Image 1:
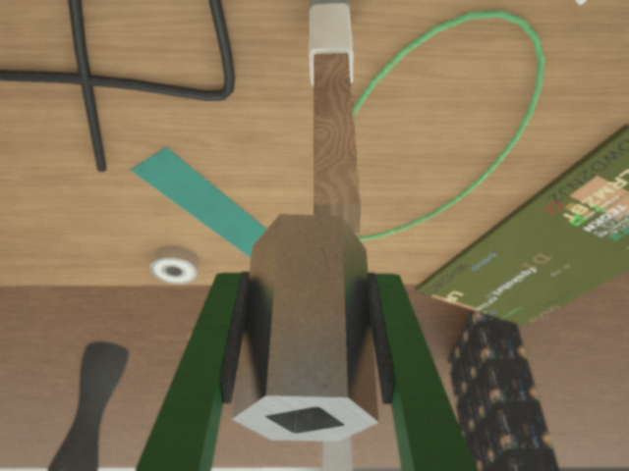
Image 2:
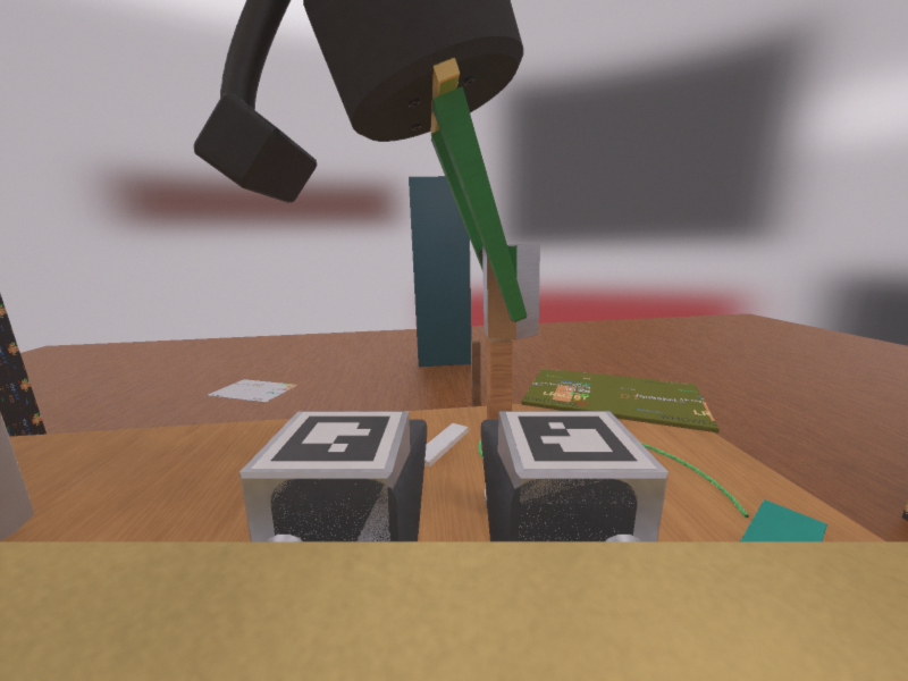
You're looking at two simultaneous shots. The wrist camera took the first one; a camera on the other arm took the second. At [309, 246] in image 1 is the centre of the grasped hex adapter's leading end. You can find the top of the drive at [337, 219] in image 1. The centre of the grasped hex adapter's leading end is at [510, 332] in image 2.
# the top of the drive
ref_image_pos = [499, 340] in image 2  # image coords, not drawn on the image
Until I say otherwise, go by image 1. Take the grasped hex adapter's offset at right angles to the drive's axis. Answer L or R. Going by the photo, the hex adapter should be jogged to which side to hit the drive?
R
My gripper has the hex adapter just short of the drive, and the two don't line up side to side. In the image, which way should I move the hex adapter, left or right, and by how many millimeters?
Right, 7.7 mm
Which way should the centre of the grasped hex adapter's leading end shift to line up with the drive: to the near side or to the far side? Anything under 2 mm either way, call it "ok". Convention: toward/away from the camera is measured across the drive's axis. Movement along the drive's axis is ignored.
Near side
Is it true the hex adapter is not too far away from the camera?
No
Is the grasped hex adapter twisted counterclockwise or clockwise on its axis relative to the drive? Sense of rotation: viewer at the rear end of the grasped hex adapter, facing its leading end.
Counterclockwise
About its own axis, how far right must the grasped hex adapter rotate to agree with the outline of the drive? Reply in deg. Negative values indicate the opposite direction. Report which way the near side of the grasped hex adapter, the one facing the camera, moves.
25
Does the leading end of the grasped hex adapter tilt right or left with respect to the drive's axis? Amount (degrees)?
Right, 1°
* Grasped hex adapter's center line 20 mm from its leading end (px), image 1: [308, 310]
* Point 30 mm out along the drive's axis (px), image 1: [340, 316]
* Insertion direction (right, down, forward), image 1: [0.00, -0.78, 0.63]
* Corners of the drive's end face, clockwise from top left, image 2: [486, 338], [506, 336], [512, 342], [490, 343]
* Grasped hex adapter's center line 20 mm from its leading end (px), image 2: [510, 296]
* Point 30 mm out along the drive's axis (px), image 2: [499, 287]
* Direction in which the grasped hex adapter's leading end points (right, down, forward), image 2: [0.04, 0.96, 0.26]
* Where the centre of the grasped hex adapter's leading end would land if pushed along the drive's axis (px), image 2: [510, 342]
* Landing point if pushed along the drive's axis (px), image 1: [309, 230]
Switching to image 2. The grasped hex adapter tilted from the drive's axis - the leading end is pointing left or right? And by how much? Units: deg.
Right, 1°
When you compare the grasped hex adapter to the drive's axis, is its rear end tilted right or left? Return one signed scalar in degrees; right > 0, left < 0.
-1
